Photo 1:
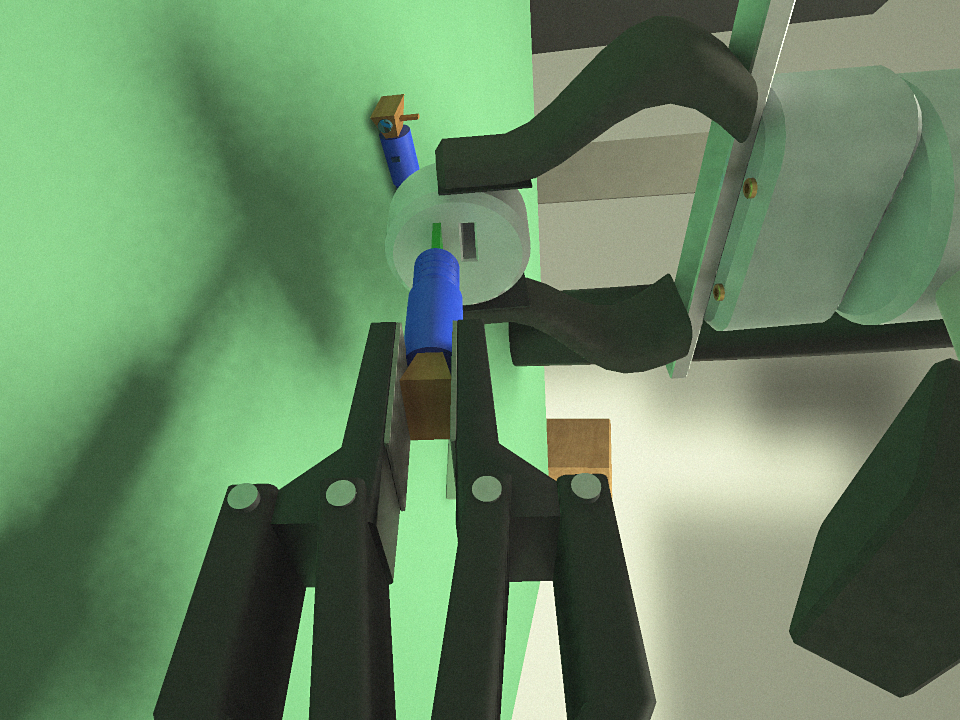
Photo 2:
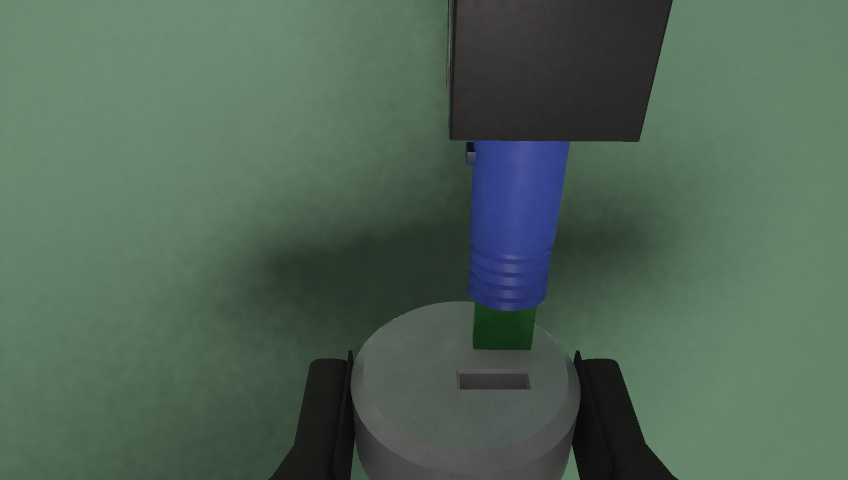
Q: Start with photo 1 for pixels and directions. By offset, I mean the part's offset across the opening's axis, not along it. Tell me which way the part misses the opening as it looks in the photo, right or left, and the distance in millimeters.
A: Left, 8 millimeters

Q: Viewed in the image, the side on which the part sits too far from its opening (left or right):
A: Left

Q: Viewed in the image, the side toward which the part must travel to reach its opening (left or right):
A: Right

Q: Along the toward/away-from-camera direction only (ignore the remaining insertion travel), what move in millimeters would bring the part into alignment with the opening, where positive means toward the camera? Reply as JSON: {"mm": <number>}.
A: {"mm": -1}

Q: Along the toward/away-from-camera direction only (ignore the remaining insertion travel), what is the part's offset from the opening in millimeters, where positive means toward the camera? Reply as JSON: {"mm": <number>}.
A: {"mm": 1}

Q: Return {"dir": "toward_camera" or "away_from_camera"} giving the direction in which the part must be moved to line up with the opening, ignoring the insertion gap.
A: {"dir": "away_from_camera"}
